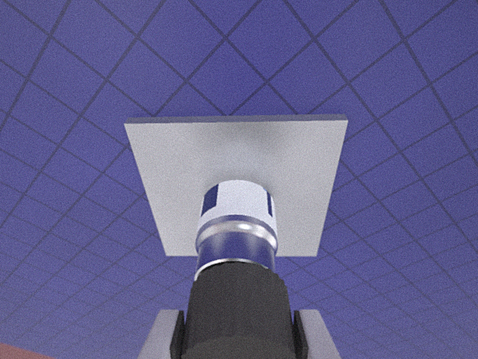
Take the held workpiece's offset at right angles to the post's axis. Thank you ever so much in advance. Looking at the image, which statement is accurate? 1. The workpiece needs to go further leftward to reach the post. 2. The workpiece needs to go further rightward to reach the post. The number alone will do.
1
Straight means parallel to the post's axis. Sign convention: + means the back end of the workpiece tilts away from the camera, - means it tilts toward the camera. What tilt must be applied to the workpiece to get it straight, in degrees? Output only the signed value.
+7.0
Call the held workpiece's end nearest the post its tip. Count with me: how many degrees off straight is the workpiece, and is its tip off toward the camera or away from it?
7.0 degrees, away from the camera.
